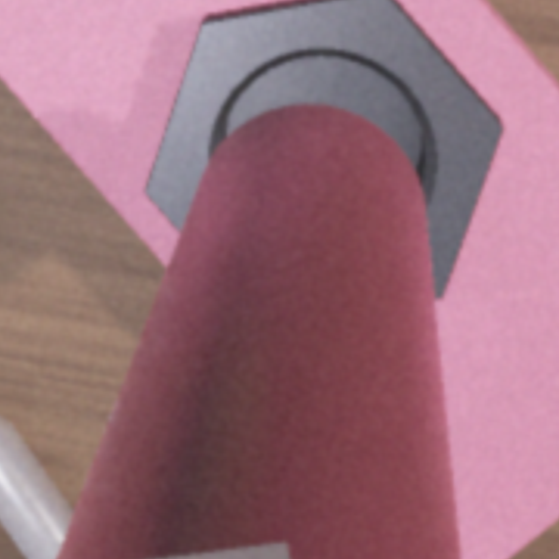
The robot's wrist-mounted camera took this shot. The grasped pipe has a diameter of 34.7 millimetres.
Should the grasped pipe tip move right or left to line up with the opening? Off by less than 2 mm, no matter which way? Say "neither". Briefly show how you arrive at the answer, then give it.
Tip at (309, 216), opening at (322, 161)
Gap along the axis ≈ 26.0 mm
Pushed straight in, it lands at (314, 161)
Its miss has a component of 8.0 px left
Scale that way ≈ 5.9 px/mm
Offset = 8.0 / 5.9 = 1.4 mm
Answer: neither
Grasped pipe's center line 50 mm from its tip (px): (288, 380)
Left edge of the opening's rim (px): (219, 153)
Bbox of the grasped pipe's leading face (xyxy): [196, 103, 425, 329]
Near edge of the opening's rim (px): (329, 60)
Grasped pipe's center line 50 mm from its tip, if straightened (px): (297, 378)
